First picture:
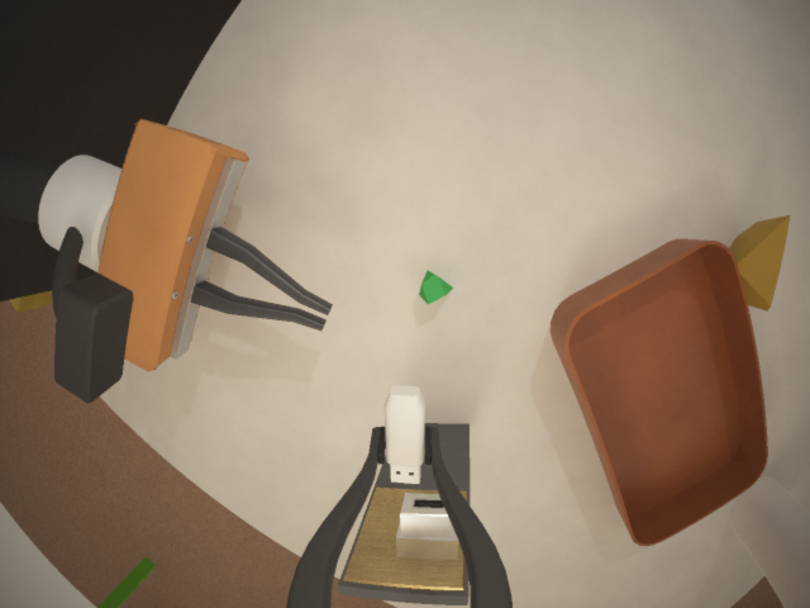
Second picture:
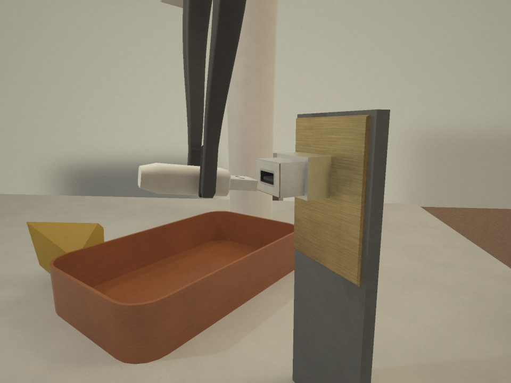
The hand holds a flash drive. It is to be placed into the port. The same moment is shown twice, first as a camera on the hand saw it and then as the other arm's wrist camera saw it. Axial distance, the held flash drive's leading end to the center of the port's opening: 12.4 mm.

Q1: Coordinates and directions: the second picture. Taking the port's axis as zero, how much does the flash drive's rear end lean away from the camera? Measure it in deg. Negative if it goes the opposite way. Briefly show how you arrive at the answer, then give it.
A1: If it were straight, the flash drive would be seen about 65° from end-on
It's seen about 66° from end-on
Its rear end leans 66 - 65 = 1° away from the camera, so its tip points towards the camera
Answer: 1

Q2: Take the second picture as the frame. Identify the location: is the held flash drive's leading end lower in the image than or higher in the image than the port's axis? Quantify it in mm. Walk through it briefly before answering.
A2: Tip at x=251, y=183, port at x=266, y=177
Gap along the axis ≈ 12.4 mm
Pushed straight in, it lands at x=277, y=181
Its miss has a component of 4.7 px down in the image
Scale that way ≈ 2.25 px/mm
Offset = 4.7 / 2.25 = 2.1 mm
Answer: Lower, 2.1 mm

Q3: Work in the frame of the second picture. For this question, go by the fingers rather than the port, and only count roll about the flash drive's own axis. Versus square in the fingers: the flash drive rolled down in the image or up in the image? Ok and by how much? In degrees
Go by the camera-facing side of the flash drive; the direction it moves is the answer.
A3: Down, 7 deg

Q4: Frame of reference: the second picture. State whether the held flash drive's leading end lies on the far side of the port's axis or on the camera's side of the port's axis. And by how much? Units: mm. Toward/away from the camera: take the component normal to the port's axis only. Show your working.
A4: The second picture: tip at x=251, y=183, port at x=266, y=177
The first picture: tip at x=405, y=479, port at x=429, y=503
Let g be the gap along the axis, d the offset away from the second picture's camera, and s the offset downward in the second picture
s ≈ 2.1 mm
In the second picture it looks 6.5 mm out along the axis: 0.88 g + 0.47 d = 6.5
In the first picture it looks -9.6 mm across the axis (right is positive): 1.0 d - 0.09 s = -9.6
Solving: g = 12.4 mm, d = -9.4 mm
Answer: Camera's side, 9.4 mm

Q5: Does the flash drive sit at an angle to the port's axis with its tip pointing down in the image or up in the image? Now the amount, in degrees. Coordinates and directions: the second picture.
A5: Down, 8 deg

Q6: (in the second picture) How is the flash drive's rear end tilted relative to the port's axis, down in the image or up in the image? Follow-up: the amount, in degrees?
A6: Up, 8 deg
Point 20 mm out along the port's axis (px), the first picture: x=428, y=466
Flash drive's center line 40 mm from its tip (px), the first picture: x=404, y=400
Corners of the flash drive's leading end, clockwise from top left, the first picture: x=392, y=475, x=420, y=477, x=419, y=484, x=390, y=482
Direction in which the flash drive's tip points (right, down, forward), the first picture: [0.01, 0.95, 0.31]
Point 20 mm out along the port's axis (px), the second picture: x=226, y=180
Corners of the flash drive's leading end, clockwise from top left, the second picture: x=246, y=176, x=258, y=180, x=257, y=191, x=245, y=186
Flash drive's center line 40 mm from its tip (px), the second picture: x=151, y=177
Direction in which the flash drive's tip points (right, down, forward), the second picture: [0.91, 0.05, 0.42]
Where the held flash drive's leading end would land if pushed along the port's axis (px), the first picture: x=406, y=502
